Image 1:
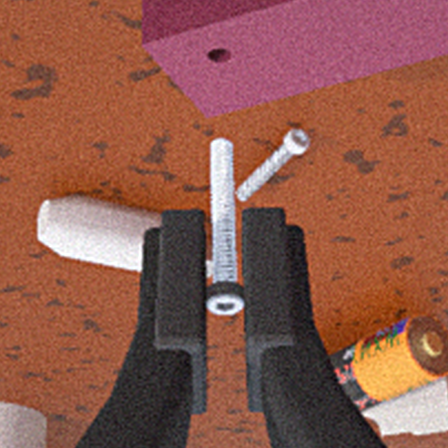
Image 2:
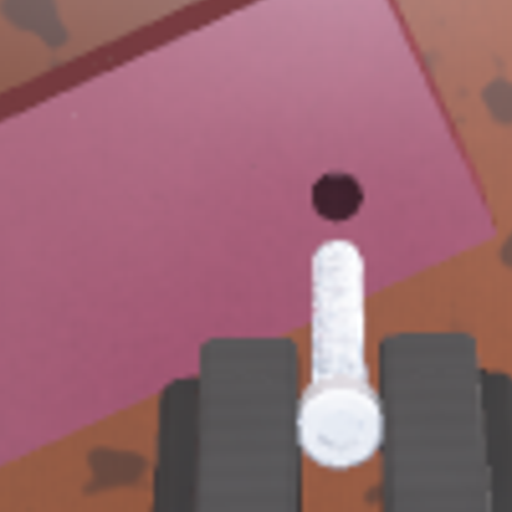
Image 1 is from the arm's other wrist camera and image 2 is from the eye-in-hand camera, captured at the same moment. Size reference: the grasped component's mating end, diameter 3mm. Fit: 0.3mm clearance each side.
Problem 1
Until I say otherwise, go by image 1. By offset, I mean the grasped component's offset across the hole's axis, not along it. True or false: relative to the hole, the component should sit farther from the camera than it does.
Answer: True

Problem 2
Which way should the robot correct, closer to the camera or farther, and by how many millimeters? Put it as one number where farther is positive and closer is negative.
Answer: +1 mm

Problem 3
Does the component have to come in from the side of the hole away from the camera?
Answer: No

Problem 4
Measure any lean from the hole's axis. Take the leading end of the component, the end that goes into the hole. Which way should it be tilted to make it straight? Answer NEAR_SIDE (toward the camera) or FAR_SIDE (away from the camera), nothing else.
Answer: NEAR_SIDE

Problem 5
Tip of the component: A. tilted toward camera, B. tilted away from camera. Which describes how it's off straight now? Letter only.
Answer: B
